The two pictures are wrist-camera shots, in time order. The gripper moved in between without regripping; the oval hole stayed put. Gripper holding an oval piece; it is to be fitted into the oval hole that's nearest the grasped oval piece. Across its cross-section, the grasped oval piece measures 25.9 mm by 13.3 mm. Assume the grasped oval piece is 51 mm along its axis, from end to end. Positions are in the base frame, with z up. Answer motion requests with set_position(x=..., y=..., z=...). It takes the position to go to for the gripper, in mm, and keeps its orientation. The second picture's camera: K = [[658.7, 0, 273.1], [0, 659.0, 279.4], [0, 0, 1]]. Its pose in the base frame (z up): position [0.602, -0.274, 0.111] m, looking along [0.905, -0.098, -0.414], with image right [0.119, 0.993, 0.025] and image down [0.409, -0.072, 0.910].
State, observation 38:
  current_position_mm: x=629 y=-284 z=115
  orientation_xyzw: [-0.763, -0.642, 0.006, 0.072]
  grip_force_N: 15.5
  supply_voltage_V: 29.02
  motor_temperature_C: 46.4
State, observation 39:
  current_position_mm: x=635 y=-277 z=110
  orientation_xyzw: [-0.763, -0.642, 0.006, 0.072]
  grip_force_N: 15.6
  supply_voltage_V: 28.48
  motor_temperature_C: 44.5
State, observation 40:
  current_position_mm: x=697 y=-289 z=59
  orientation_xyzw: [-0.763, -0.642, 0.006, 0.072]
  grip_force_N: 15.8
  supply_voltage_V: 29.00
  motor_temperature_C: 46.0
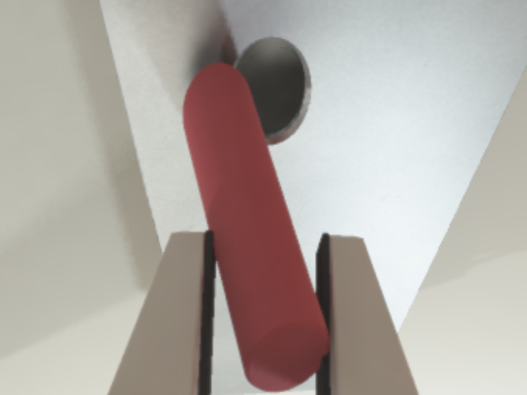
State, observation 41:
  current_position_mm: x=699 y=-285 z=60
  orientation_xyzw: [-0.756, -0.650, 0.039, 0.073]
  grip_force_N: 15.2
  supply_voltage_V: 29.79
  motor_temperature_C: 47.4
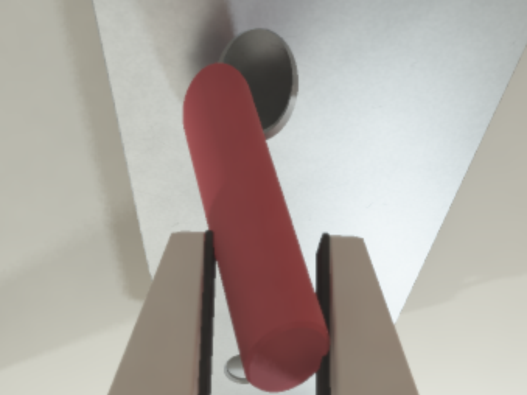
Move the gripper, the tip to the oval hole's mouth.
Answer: set_position(x=699, y=-278, z=55)
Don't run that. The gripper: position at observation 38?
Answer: x=629 y=-284 z=115
